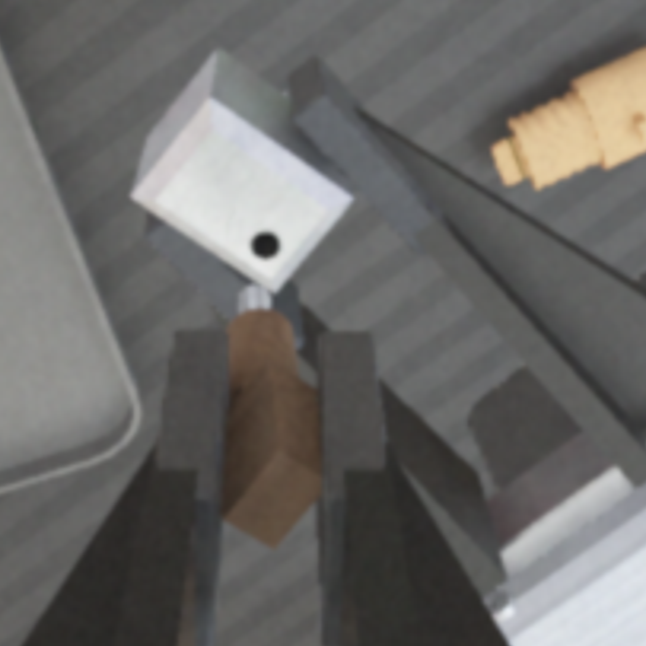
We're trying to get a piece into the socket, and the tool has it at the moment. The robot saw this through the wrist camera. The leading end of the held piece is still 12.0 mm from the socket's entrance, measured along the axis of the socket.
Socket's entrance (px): (265, 245)
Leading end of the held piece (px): (254, 298)
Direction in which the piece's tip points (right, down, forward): [-0.12, -0.26, 0.96]
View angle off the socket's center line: 26.0°
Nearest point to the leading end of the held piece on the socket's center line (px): (264, 287)
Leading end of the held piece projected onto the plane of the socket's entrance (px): (256, 255)
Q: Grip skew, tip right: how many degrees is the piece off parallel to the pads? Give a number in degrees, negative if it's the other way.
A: -4.1
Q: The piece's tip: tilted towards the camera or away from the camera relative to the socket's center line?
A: Away
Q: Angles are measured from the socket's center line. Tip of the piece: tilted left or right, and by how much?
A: Left by 4.1°
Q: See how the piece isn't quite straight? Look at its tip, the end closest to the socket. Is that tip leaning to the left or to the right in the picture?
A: Left
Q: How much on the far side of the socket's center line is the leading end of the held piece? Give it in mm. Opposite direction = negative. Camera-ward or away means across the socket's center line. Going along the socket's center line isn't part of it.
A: +1.5
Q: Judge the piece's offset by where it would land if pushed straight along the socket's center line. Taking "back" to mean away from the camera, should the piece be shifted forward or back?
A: forward
